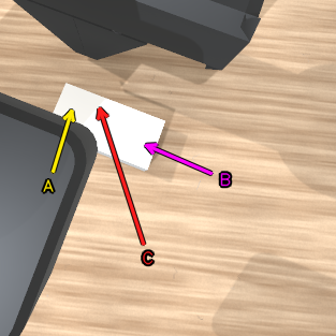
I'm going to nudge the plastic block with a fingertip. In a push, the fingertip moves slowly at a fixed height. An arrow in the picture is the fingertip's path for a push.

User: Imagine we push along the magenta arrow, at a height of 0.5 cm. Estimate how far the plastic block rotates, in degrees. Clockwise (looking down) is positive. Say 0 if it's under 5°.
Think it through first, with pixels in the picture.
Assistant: The push goes from (211, 173) to (146, 145).
In the picture, it goes mostly left.
The center of mass is at (105, 127).
The push's line passes through the center of mass.
Pushing left, through the center of mass, slides it with almost no turn.
Answer: 0
